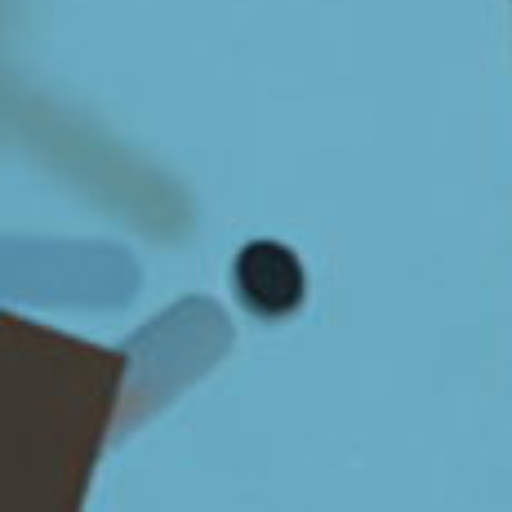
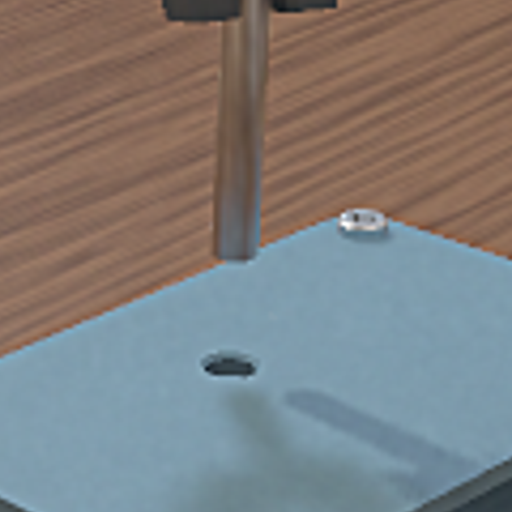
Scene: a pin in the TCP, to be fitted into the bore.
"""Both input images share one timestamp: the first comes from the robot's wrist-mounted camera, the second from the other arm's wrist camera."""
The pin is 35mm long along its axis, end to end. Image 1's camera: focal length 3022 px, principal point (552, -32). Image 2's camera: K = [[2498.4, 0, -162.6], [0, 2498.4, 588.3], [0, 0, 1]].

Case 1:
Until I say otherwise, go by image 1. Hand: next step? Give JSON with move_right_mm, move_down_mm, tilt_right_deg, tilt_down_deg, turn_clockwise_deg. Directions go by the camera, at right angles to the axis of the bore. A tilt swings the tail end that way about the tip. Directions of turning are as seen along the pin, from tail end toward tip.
{"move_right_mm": -0.1, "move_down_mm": 0.1, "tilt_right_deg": 0, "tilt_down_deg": 0, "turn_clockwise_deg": 0}
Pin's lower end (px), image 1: (197, 332)
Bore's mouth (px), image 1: (262, 281)
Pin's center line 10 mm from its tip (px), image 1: (142, 375)
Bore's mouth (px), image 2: (231, 365)
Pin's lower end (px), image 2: (234, 252)
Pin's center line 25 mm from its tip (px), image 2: (245, 29)
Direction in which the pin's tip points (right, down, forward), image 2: [0.04, 0.86, 0.51]
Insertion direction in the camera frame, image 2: [0.03, 0.86, 0.51]
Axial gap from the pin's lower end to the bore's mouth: 13.5 mm
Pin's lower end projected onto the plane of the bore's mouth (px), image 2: (229, 365)
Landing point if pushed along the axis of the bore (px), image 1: (264, 279)
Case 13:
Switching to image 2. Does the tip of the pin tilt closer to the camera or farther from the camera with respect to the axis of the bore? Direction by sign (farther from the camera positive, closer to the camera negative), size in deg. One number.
0
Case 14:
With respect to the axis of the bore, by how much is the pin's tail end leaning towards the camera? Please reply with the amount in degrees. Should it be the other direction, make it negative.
0
